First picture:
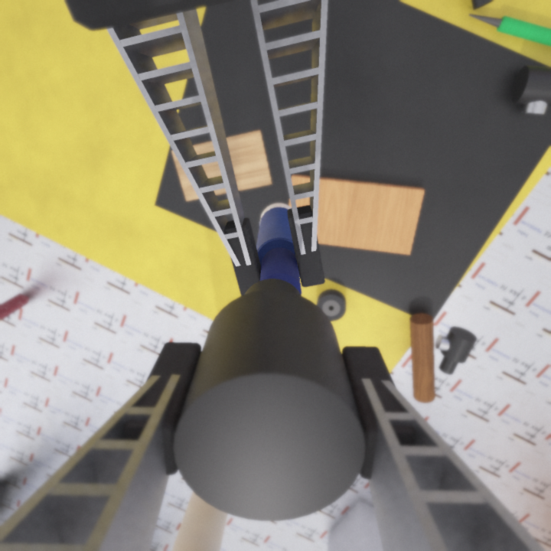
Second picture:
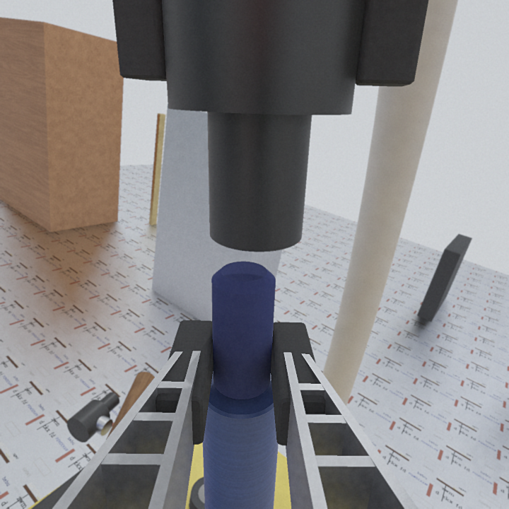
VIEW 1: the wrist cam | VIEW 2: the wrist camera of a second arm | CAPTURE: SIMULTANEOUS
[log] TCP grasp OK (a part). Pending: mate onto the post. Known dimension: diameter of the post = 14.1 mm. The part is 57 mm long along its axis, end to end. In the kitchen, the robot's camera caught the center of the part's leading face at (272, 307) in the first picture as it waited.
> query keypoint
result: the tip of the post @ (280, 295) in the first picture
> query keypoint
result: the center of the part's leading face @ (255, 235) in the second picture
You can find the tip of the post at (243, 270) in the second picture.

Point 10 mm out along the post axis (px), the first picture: (280, 309)
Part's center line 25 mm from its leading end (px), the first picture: (271, 351)
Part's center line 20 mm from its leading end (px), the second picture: (259, 134)
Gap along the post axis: 8.5 mm
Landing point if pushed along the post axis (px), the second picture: (254, 272)
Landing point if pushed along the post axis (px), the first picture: (273, 295)
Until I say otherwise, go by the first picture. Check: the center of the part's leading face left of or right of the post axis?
Left
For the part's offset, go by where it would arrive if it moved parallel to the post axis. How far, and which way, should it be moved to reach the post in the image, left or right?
2.4 mm right
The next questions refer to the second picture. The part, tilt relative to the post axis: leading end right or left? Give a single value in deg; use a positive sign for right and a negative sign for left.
0
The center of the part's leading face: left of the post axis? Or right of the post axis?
Right
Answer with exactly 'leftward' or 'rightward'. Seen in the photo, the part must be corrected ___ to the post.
leftward
